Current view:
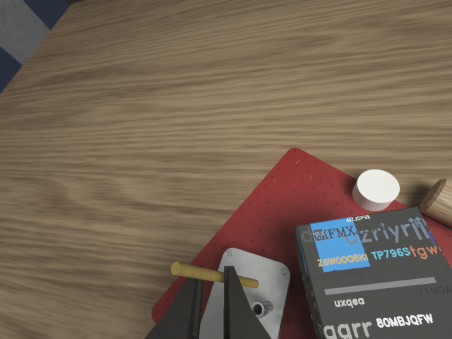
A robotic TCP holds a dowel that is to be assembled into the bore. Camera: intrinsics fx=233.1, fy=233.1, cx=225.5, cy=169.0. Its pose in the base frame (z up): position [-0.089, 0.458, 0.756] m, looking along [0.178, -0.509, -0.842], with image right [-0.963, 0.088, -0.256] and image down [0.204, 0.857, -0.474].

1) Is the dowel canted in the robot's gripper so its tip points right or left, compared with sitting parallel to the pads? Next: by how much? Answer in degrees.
right, 33°

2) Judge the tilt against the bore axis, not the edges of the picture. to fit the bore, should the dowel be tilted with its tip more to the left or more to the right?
left

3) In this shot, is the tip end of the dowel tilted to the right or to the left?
It's tilted to the right.

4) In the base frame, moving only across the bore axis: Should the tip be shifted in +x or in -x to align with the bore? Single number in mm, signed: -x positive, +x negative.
-1

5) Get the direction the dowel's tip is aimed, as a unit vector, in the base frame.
[-0.30, 0.06, -0.95]

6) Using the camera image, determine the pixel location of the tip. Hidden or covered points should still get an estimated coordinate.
(255, 283)

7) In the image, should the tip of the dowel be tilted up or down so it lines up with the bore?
up

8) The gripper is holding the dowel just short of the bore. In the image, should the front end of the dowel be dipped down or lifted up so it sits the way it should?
up

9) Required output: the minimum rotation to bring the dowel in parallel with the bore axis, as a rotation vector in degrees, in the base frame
[-4, -18, 0]

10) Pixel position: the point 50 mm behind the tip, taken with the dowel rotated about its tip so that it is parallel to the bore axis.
(235, 275)

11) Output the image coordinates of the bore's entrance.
(257, 309)

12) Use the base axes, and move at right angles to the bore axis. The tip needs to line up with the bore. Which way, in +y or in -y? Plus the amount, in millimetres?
+y, 12 mm

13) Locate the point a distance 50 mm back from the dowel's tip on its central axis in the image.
(200, 273)

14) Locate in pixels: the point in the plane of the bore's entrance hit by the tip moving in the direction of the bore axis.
(255, 284)

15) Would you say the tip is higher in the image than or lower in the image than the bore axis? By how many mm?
higher, 12 mm

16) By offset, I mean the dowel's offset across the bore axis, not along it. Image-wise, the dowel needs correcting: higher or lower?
Lower

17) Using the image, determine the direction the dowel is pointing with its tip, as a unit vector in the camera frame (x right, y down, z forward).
[0.54, 0.44, 0.72]
